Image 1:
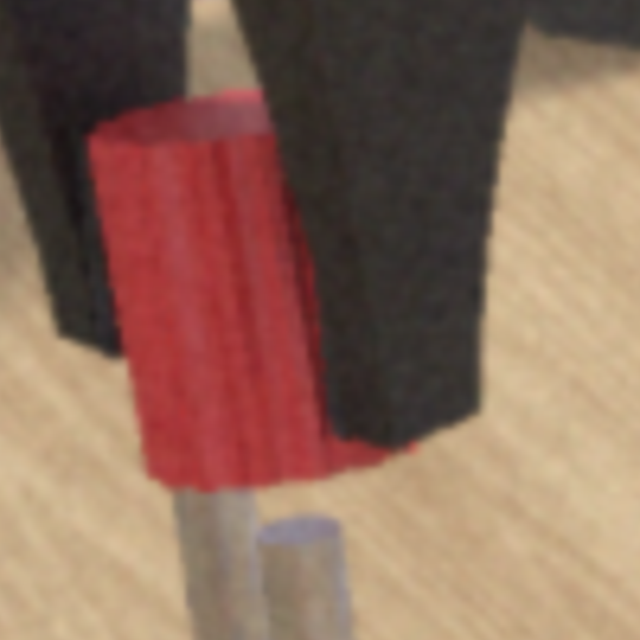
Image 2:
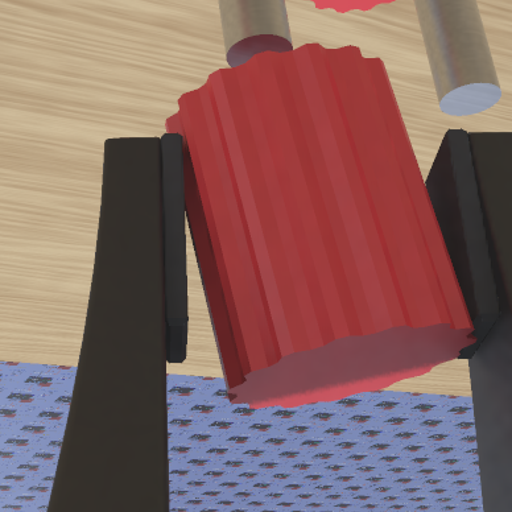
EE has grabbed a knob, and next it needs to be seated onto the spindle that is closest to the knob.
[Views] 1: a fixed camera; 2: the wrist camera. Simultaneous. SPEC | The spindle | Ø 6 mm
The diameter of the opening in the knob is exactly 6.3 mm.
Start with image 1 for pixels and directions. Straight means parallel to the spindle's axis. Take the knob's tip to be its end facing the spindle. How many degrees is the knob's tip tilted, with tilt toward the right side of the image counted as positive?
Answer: 2°
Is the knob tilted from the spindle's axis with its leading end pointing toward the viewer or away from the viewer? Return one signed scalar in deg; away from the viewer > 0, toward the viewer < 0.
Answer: -7
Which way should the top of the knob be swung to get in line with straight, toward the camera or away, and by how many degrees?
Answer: Toward the camera, 7°
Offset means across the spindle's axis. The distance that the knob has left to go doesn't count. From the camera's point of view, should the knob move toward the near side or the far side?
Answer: Toward the near side.
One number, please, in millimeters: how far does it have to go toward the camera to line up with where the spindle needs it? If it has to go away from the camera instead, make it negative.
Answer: +1.1 mm
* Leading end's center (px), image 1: (289, 454)
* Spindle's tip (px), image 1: (299, 530)
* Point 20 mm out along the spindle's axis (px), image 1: (263, 254)
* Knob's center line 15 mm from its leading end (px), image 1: (254, 241)
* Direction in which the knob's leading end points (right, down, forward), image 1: [0.12, 0.94, 0.31]
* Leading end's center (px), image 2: (276, 107)
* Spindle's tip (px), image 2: (259, 54)
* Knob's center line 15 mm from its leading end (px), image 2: (321, 264)
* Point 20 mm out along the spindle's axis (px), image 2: (291, 259)
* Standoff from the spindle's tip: 5.2 mm
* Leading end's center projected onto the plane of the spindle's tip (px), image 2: (268, 58)
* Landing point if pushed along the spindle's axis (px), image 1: (298, 524)
